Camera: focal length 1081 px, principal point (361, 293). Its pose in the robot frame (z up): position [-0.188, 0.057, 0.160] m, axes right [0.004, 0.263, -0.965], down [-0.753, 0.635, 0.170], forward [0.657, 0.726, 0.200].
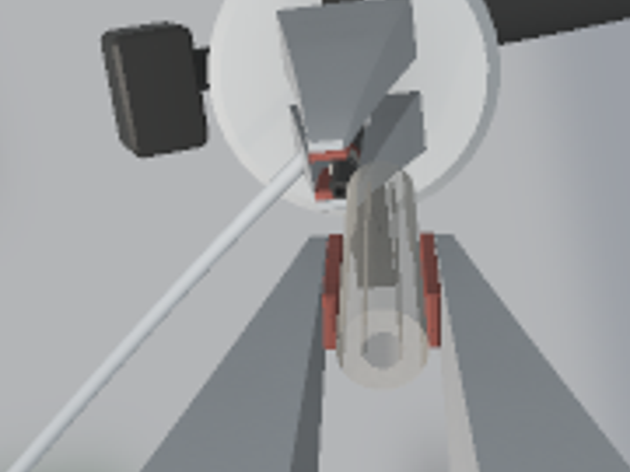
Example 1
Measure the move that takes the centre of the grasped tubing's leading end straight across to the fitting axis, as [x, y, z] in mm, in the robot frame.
[-2.4, 2.6, 8.0]
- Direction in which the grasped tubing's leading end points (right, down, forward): [0.01, -0.43, 0.90]
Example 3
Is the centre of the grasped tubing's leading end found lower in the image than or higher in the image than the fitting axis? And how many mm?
5.2 mm higher
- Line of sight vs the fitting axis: 14.5°
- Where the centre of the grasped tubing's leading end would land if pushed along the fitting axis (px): (382, 160)
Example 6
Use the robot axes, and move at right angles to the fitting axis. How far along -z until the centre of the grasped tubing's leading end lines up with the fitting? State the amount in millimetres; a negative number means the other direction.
-8.0
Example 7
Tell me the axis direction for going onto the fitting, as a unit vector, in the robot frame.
[0.87, 0.48, 0.11]
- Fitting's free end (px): (339, 190)
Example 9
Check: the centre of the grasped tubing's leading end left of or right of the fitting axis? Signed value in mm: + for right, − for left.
7.0
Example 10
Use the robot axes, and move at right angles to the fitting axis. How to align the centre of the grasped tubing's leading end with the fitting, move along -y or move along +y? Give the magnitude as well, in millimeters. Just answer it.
2.6 mm +y
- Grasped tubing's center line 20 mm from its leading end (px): (381, 245)
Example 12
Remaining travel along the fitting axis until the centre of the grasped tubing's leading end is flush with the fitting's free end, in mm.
Can't tell exactly from nearly end-on: probably 6 to 25 mm. A side view would help.
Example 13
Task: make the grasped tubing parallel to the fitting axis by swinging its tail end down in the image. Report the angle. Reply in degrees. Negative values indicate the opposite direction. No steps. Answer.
-5.9
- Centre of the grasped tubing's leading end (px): (380, 192)
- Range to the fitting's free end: 18.2 cm
